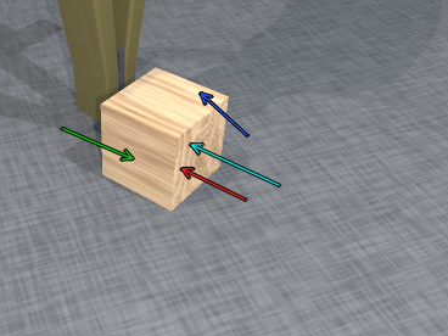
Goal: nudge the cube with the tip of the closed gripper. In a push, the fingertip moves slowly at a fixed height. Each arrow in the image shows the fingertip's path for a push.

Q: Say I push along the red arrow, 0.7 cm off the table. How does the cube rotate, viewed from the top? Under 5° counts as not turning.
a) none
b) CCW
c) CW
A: a

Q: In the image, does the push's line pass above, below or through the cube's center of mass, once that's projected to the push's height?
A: Through it

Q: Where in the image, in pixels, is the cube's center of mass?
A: (163, 137)

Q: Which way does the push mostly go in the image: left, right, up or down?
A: left

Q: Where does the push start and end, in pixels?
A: From (245, 199) to (182, 168)
